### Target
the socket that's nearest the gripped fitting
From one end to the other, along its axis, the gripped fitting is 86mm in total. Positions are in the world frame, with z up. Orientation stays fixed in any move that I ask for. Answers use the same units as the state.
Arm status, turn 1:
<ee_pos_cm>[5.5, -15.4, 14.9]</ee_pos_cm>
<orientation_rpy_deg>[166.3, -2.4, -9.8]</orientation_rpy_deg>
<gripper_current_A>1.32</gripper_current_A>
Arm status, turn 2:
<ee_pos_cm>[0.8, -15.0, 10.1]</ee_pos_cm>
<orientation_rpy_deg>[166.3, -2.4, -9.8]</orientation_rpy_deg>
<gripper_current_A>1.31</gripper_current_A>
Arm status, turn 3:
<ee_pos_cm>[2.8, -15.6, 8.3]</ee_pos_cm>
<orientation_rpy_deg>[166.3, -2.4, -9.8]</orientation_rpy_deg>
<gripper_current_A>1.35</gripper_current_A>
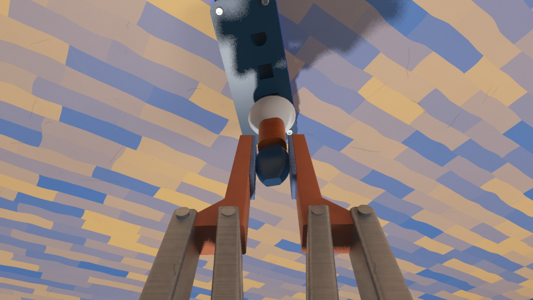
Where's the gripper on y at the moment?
-15.6

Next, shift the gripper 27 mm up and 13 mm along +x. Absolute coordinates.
[4.1, -15.6, 11.0]

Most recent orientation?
[166.3, -2.4, -9.8]
